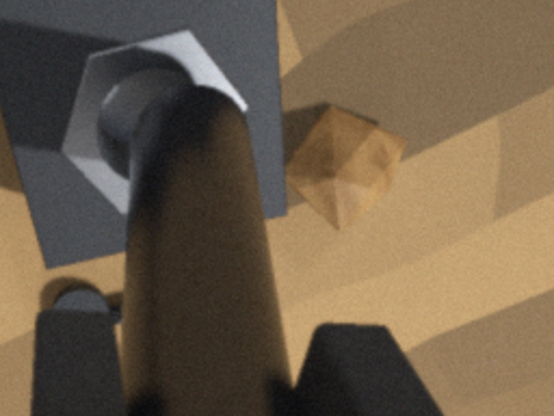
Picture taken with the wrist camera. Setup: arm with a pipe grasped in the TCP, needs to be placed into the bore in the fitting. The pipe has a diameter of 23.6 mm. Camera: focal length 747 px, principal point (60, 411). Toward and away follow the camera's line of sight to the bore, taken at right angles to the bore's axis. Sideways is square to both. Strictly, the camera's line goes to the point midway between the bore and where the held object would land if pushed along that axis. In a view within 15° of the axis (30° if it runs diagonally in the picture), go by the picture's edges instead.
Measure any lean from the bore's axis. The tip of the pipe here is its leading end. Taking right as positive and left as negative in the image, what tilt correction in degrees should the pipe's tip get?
-9°
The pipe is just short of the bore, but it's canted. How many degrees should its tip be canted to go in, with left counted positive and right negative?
+9°
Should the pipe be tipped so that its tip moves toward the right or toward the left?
Its tip should move toward the left.
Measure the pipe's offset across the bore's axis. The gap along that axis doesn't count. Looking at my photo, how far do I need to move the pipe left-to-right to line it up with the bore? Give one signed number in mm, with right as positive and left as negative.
-5.9 mm
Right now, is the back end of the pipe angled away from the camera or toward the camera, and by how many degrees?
Away from the camera, 4 degrees
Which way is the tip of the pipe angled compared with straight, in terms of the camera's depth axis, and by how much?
Toward the camera, 4°
